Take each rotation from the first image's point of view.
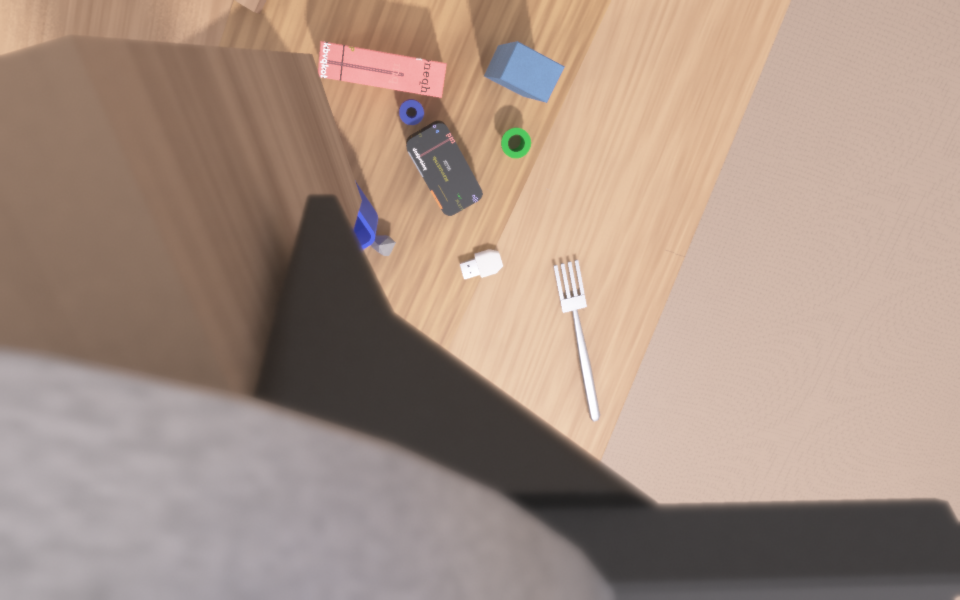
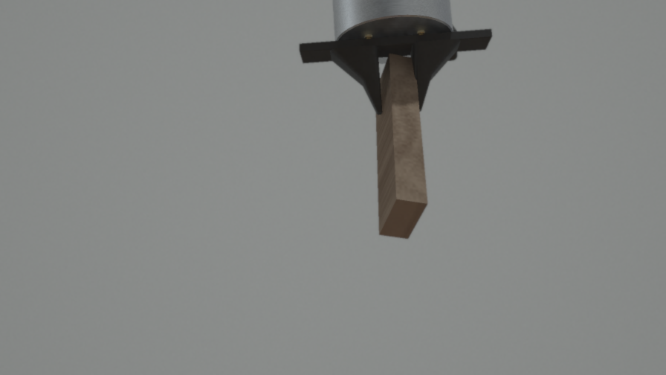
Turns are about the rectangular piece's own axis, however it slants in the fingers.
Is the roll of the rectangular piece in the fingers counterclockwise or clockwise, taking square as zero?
Counterclockwise
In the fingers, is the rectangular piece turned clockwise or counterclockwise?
Counterclockwise
